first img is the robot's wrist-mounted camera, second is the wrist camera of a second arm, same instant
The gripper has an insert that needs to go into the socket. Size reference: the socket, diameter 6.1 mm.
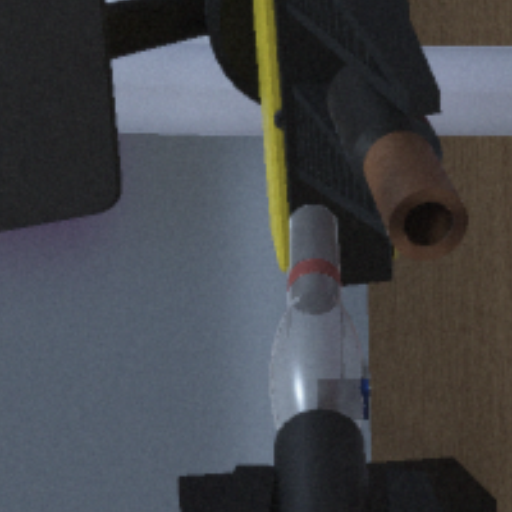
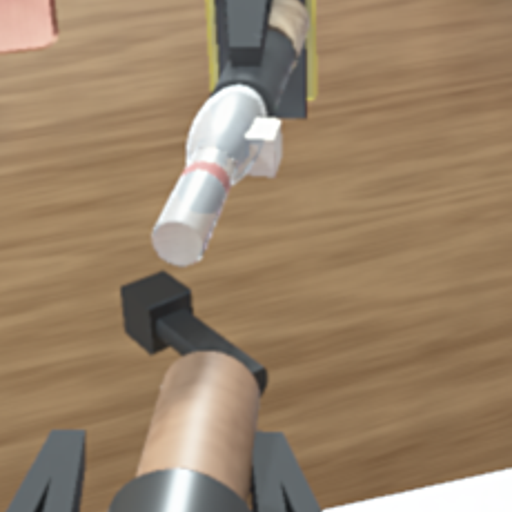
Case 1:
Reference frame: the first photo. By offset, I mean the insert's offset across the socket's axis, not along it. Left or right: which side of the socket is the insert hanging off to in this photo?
left
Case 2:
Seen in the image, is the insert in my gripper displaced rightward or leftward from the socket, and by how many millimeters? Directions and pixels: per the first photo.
Leftward, 13.0 mm
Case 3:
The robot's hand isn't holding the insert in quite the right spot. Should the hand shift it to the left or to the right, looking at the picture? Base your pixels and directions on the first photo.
It should shift it to the right.
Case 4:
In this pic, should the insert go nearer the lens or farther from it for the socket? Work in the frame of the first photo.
Farther
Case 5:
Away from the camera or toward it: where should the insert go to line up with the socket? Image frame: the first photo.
Away from it
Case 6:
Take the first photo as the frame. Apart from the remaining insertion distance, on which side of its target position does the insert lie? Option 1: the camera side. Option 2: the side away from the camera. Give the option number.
1
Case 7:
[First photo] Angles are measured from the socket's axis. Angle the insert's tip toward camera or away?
away
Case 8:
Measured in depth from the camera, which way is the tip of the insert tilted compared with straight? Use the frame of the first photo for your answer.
Toward the camera
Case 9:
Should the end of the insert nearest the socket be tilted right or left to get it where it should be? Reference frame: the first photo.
left
